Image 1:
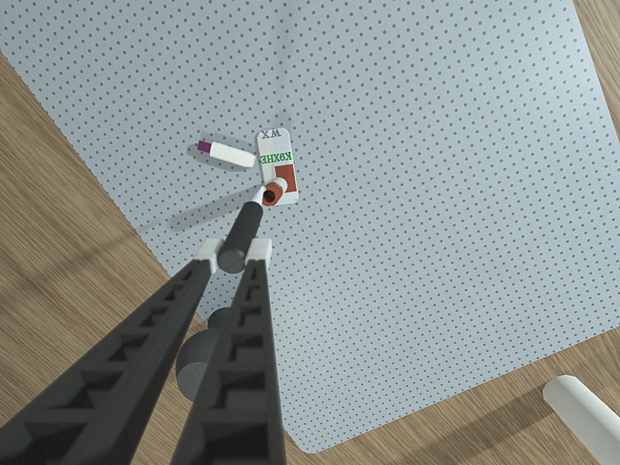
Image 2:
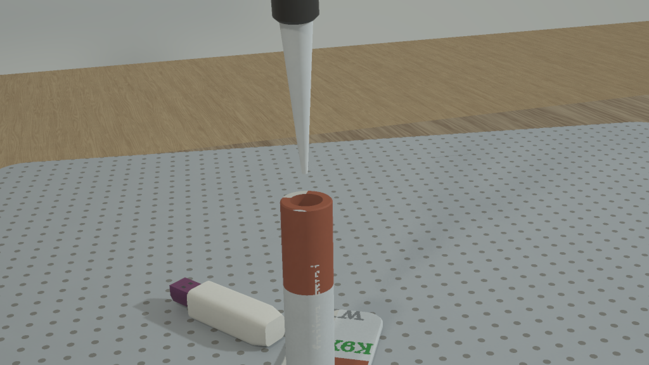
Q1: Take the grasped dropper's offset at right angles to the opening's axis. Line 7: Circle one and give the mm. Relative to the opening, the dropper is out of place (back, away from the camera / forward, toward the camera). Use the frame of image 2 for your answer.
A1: Back, away from the camera, 8.1 mm

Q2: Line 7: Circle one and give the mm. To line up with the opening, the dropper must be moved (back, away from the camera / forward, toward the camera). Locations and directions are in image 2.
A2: Forward, toward the camera, 8.1 mm

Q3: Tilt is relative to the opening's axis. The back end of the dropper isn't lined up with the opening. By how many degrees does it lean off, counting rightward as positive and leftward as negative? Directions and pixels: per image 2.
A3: -1.5°

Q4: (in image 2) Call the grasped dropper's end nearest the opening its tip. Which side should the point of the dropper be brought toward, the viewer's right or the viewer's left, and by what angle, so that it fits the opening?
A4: The viewer's left, 1.5°

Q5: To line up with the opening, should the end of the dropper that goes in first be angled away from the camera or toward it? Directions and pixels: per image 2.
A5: toward

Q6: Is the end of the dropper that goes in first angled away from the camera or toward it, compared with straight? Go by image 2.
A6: away

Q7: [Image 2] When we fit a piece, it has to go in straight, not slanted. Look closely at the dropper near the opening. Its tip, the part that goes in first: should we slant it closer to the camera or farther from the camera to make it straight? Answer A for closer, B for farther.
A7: A
